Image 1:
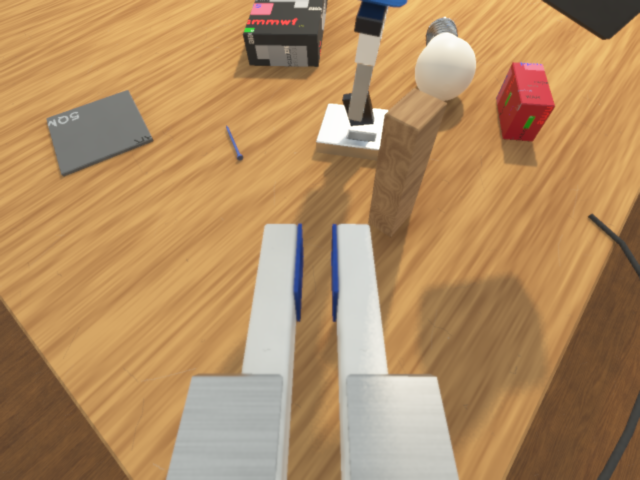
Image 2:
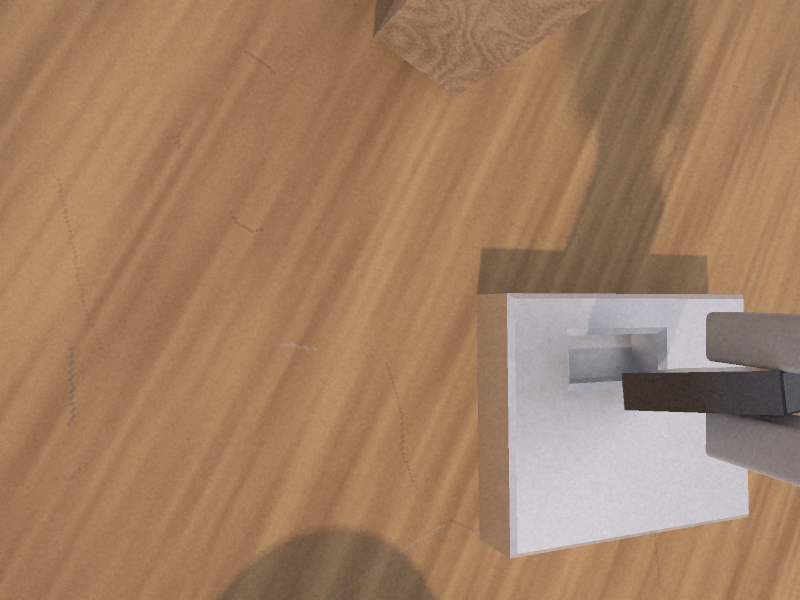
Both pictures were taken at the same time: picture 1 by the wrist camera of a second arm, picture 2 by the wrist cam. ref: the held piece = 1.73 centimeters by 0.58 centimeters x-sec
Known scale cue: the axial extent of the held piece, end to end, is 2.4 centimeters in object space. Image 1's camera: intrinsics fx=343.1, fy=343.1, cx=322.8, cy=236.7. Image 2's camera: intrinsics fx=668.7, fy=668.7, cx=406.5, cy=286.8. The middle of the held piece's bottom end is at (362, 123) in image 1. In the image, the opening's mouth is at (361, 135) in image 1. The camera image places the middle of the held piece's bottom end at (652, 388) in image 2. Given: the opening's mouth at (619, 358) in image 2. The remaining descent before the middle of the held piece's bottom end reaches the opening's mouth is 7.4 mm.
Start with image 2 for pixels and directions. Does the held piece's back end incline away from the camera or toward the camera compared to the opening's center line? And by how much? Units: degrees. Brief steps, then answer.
Leading end at (652, 388)
20 mm back along its center line: (778, 388)
If it were straight, that would be at (757, 402)
The difference has a component of 25.3 px away from the camera
At about 5.05 px/mm, that's 25.3 / 5.05 = 5.0 mm
Its back end leans asin(5.0 / 20) = 14° that way, so its leading end points toward the camera
=> Away, 14°
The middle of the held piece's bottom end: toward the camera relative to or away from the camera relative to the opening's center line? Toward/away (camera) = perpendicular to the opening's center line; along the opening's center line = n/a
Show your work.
Image 2: leading end at (652, 388), opening at (619, 358)
Image 1: leading end at (362, 123), opening at (361, 135)
Let g be the gap along the axis, d the offset away from image 2's camera, and s the offset downward in image 2
s ≈ 4.4 mm
In image 2 it looks 5.5 mm out along the axis: 0.65 g + 0.76 d - 0.02 s = 5.5
In image 1 it looks 0.1 mm across the axis (right is positive): -0.97 d + 0.22 s = 0.1
Solving: g = 7.6 mm, d = 0.9 mm
=> Away
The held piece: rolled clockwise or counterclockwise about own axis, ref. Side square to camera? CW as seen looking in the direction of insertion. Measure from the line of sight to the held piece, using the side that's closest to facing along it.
Counterclockwise
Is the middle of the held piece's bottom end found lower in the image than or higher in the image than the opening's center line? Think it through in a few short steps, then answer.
Leading end at (652, 388), opening at (619, 358)
Gap along the axis ≈ 7.4 mm
Pushed straight in, it lands at (621, 383)
Its miss has a component of 25.3 px down in the image
Scale that way ≈ 5.7 px/mm
Offset = 25.3 / 5.7 = 4.4 mm
=> Lower
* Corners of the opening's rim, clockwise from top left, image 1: (349, 130), (376, 133), (374, 141), (347, 137)
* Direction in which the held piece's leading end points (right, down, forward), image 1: [0.30, 0.48, 0.82]
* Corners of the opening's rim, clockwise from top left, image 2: (572, 335), (662, 333), (663, 379), (573, 384)
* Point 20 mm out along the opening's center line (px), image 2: (711, 366)
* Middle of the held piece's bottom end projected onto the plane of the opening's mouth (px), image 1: (362, 131)
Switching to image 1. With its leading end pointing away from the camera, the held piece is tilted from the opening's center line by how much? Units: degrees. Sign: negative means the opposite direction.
+3
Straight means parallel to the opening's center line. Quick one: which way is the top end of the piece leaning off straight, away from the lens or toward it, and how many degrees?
Toward the lens, 3°
